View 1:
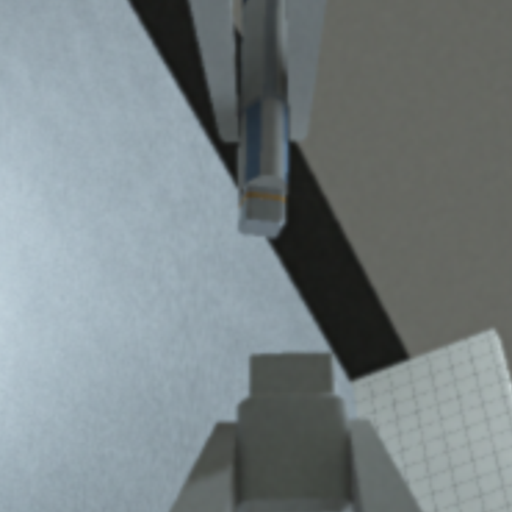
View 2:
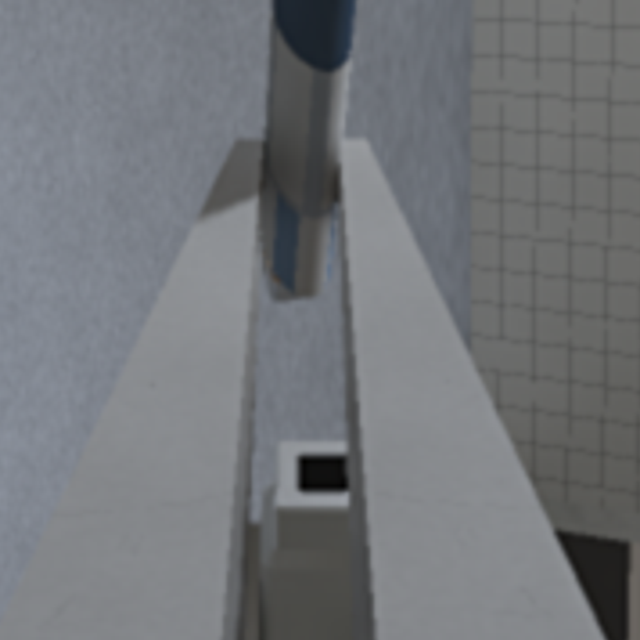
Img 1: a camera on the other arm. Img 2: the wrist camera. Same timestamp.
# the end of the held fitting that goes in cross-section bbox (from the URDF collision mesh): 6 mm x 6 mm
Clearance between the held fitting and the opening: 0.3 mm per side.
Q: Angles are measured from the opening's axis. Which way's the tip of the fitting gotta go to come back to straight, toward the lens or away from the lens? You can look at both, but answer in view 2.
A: Toward
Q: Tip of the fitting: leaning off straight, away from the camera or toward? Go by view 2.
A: Away
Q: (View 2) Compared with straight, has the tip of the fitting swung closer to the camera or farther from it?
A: farther
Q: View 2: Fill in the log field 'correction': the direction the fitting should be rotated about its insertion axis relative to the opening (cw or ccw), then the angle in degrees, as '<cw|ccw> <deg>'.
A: cw 15
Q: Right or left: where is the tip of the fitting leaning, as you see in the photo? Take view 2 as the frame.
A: left
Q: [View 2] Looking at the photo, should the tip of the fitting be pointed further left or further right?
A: It should be pointed further right.
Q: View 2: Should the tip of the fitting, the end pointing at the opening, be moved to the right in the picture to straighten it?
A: Yes
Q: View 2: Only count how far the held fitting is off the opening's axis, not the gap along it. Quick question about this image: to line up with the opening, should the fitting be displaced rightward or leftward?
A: It should be displaced rightward.
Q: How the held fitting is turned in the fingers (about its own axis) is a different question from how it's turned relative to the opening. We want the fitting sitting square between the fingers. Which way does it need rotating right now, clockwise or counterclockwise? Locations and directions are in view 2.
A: It needs rotating clockwise, by 15°.
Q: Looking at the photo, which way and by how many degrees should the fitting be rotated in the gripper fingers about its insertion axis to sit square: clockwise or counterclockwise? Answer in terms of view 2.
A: clockwise, 15°
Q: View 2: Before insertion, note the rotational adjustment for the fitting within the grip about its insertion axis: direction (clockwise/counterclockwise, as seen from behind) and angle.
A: Clockwise, 15°
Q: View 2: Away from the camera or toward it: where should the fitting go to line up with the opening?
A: Toward it
